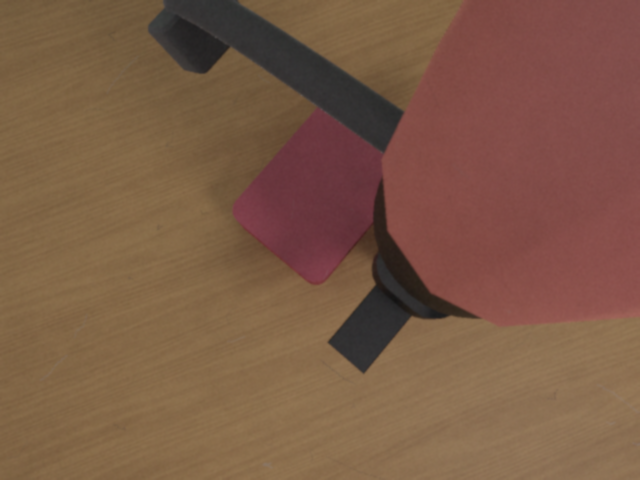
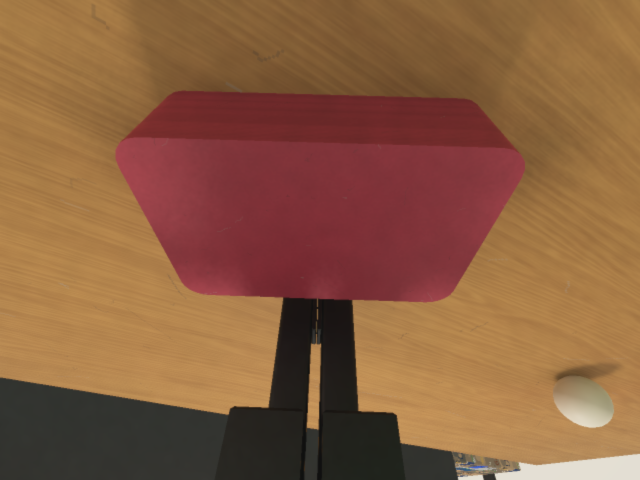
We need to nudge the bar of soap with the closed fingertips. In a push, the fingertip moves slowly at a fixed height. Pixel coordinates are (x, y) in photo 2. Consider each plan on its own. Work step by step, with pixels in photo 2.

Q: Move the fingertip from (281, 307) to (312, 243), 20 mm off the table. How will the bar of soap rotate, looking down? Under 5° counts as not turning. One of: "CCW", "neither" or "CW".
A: Center of mass: (319, 209)
Looking along the push, its line passes 1 mm right of the center of mass.
That leaves almost no lever to turn it.
Answer: neither

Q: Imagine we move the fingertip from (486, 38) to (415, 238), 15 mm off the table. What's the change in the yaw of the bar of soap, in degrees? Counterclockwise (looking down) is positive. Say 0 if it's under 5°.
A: Center of mass: (319, 209)
Looking along the push, its line passes 33 mm left of the center of mass.
Pushing on the left turns it clockwise.
Answer: -38
